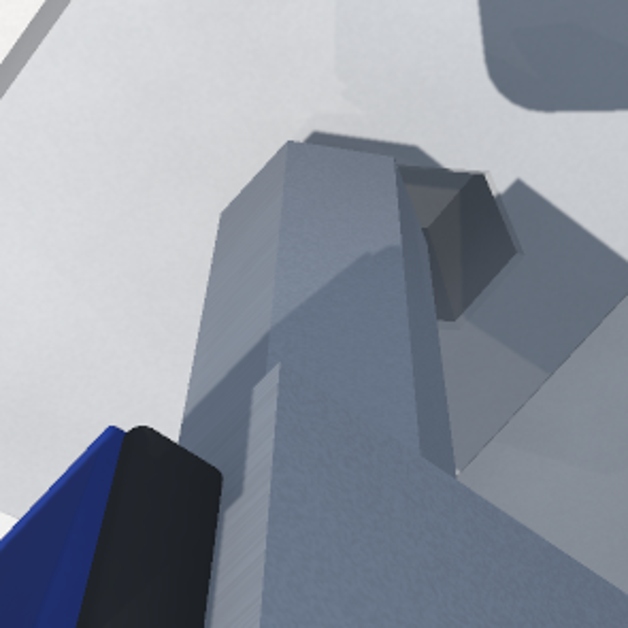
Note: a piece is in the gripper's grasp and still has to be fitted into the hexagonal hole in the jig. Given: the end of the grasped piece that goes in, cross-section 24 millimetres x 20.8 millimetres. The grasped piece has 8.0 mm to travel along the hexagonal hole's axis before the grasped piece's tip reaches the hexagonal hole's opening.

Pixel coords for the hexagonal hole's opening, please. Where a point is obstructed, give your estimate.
(421, 250)
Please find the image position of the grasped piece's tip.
(325, 228)
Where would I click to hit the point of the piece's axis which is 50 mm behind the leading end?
(317, 546)
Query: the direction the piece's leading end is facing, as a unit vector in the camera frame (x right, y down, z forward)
[-0.06, -0.41, 0.91]
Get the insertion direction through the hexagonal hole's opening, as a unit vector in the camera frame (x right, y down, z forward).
[-0.15, -0.42, 0.90]
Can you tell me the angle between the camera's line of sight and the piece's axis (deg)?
29 degrees
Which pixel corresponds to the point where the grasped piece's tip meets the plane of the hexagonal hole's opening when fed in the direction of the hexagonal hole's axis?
(320, 195)
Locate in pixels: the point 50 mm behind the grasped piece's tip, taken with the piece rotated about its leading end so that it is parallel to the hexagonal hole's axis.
(371, 549)
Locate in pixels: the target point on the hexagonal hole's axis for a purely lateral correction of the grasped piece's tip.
(431, 284)
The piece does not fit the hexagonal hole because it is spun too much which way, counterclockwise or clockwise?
clockwise
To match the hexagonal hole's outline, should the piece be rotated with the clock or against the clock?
against
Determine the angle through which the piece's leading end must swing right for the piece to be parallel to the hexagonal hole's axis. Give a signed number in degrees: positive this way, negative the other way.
-5
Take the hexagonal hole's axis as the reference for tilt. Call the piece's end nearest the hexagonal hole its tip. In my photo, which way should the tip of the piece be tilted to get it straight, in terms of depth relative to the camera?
Toward the camera
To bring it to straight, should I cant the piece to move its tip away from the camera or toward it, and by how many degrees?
Tip toward the camera, 2°
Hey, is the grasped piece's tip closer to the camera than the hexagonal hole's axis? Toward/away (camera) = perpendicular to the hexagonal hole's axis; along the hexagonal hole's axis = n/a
yes
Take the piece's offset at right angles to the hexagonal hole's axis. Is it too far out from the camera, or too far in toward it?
Too far in toward the camera, 11 mm.
